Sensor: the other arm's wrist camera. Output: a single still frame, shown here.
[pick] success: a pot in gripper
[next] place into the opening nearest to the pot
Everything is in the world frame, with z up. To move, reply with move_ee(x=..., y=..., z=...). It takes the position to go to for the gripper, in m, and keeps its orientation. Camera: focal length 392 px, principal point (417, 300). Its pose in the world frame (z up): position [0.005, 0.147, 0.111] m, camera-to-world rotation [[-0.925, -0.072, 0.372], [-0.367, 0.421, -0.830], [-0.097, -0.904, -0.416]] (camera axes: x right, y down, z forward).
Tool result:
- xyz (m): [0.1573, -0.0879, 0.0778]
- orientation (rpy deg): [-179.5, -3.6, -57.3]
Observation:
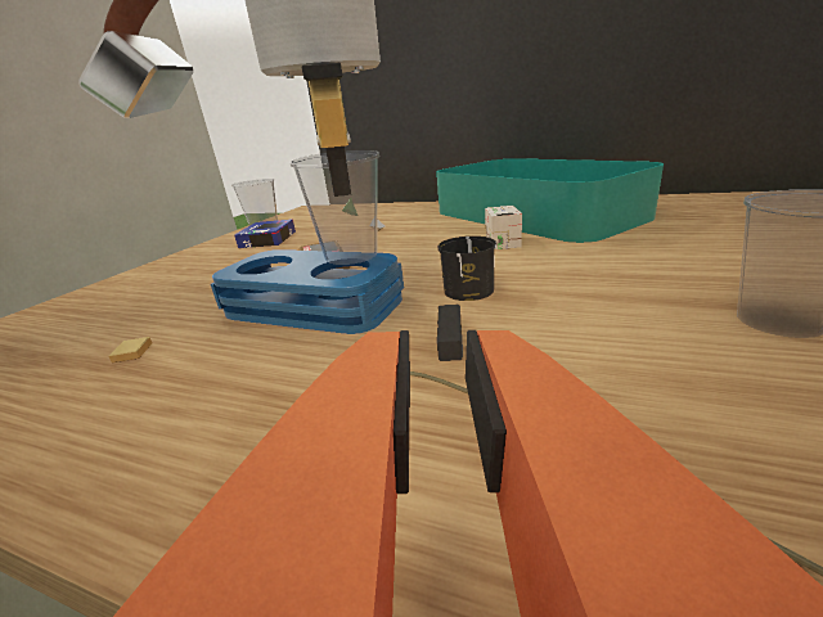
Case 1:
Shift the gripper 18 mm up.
move_ee(x=0.1573, y=-0.0879, z=0.0958)
